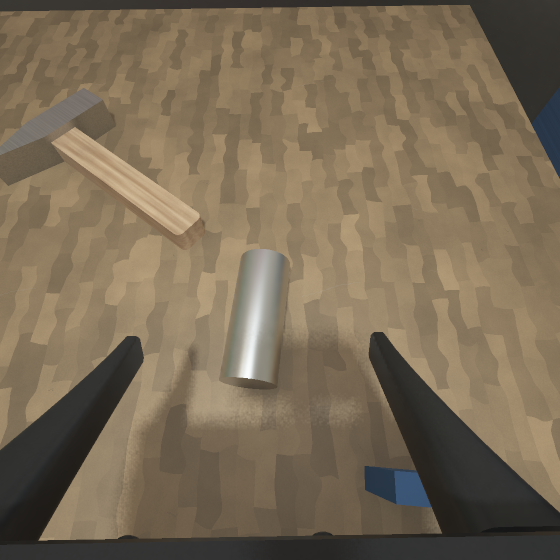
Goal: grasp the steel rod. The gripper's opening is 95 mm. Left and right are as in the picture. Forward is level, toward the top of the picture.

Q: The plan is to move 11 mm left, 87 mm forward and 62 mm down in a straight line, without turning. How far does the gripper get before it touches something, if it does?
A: All the way
